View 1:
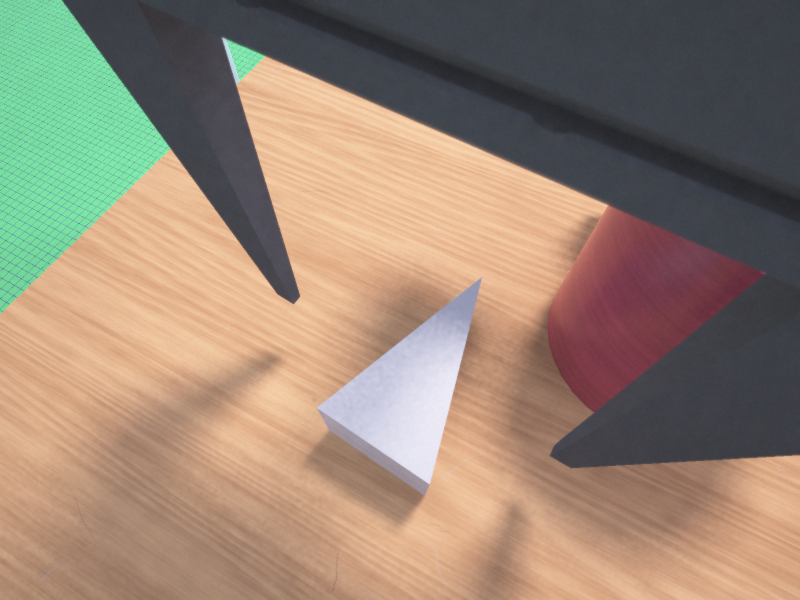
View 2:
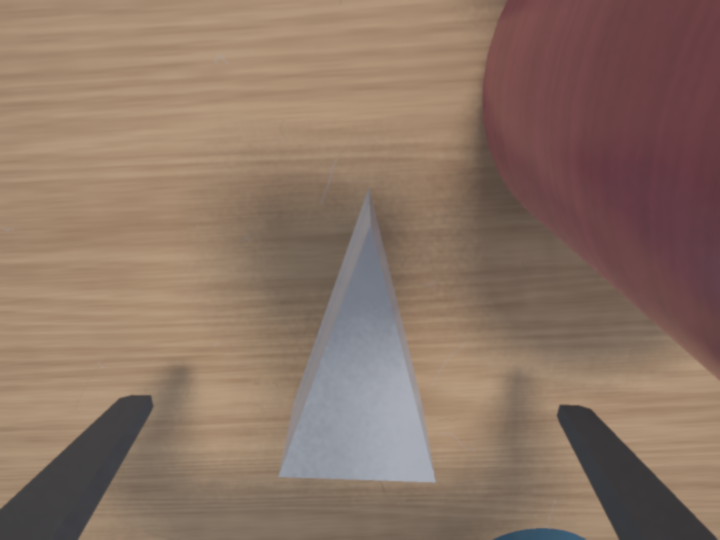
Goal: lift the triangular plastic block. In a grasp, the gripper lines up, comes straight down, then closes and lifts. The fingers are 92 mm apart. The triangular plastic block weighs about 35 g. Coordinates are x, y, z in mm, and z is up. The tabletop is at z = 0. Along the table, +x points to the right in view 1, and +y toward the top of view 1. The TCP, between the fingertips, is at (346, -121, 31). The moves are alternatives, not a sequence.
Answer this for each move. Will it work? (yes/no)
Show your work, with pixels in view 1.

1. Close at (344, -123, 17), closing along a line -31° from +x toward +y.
Open fingertips: (296, 325) and (536, 463)
Their height above the table: 17 mm
Way in: clear.
The fingers overlap it by 11 mm from their tips.
Width at the pads: 27 mm
Once gripped, the pads press on it about 15° from head-on.
Weight: about 35 g
Center of mass: (411, 395), 1 mm horizontally from the middle of where it's gripped
The pads can hold that.
Answer: yes

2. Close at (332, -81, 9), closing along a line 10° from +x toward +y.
Open fingertips: (256, 310) and (489, 274)
Their height above the table: 9 mm
Way in: clear.
Between the pads: nothing. They close 9 mm to the side of it.
Answer: no

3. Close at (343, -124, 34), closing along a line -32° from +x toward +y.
Open fingertips: (284, 302) and (546, 458)
Their height above the table: 34 mm
Way in: clear.
Between the pads: nothing. They close 5 mm short of it.
Answer: no
